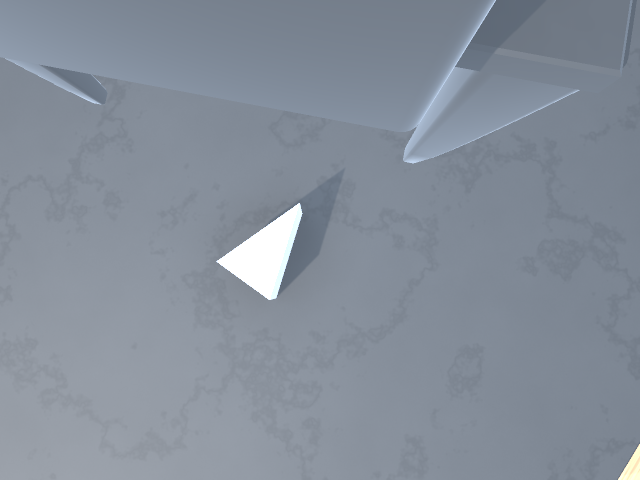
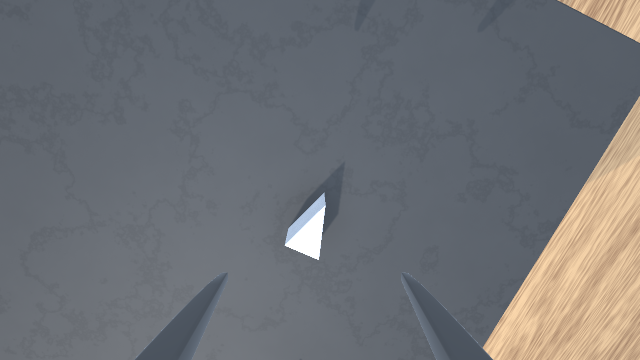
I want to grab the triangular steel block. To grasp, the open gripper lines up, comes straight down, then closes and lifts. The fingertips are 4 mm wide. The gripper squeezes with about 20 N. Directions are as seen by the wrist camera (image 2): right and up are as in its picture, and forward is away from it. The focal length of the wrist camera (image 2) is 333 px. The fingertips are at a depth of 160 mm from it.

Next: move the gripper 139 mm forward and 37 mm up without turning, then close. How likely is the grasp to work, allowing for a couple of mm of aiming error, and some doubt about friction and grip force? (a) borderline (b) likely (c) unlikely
c

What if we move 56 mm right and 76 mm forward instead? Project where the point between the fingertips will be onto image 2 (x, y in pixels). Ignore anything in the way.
[395, 245]

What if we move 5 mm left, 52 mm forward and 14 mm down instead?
[308, 274]

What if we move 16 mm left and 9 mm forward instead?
[283, 270]

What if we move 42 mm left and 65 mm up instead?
[228, 140]
